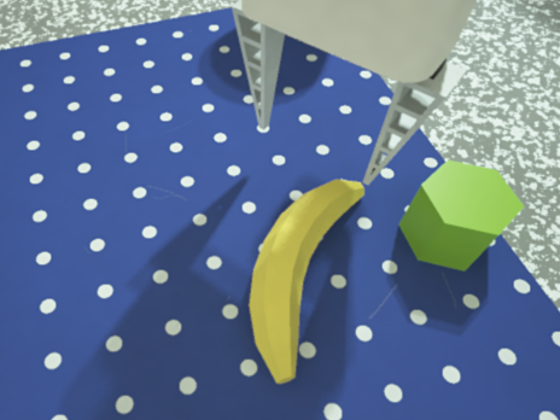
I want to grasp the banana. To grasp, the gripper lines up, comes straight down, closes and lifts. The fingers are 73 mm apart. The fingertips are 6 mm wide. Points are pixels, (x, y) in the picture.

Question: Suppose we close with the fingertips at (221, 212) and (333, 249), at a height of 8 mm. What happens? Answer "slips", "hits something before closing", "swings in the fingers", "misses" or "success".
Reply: success
